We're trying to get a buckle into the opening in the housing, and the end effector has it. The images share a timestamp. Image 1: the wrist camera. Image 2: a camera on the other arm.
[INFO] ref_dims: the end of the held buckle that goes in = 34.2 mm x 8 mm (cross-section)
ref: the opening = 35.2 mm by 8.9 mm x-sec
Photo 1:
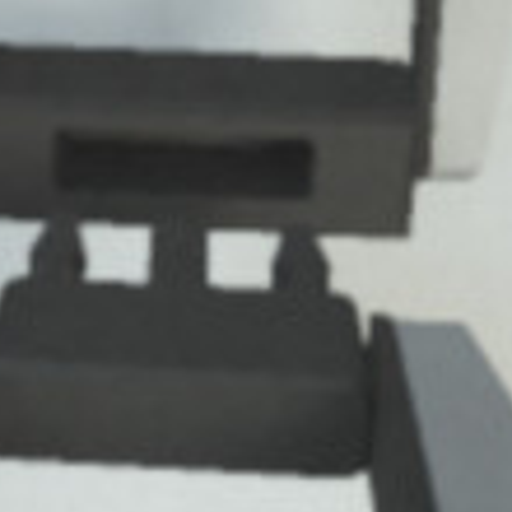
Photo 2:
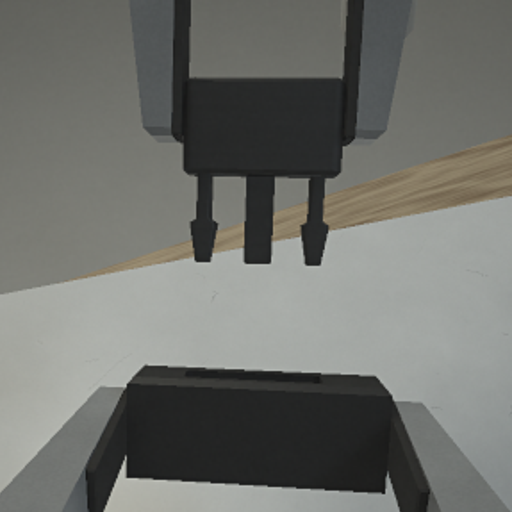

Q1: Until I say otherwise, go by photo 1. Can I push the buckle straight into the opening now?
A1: Yes. It's lined up and straight, so push it straight in.
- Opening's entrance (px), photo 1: (182, 164)
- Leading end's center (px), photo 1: (179, 249)
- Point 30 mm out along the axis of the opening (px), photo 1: (178, 252)
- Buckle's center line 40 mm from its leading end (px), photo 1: (172, 408)
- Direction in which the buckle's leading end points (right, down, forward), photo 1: [0.09, -0.35, 0.93]
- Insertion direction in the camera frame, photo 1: [0.09, -0.35, 0.93]
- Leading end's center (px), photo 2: (257, 263)
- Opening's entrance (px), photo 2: (252, 376)
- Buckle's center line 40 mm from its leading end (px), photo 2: (264, 96)
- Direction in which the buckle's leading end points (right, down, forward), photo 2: [-0.03, 0.99, 0.16]
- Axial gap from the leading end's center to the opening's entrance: 29 mm
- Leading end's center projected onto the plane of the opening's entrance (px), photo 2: (252, 376)
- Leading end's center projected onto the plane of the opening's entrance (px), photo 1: (182, 164)
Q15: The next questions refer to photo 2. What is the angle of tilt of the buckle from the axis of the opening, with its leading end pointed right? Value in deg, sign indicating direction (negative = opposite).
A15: 0
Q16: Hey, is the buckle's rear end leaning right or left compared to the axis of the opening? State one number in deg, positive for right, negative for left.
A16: 0
